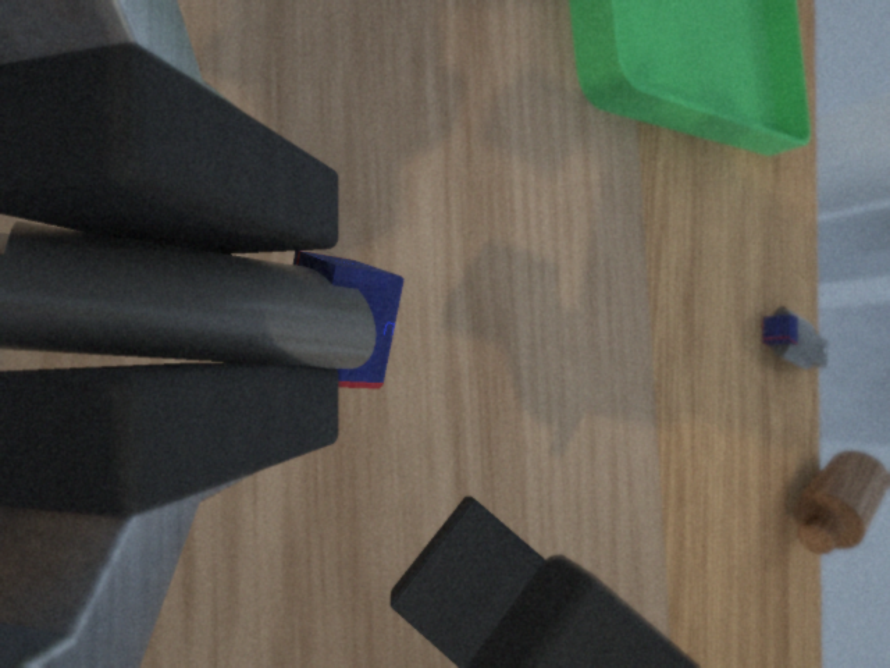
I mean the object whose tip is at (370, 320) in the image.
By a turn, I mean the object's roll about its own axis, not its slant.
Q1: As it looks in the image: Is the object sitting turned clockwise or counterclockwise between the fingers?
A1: clockwise

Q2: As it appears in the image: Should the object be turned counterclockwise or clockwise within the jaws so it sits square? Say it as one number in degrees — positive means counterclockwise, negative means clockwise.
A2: 15

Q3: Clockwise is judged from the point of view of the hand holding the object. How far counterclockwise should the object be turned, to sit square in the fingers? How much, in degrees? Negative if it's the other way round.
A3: 15

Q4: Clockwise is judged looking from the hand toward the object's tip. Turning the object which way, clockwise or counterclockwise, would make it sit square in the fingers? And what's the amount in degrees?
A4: counterclockwise, 15 deg
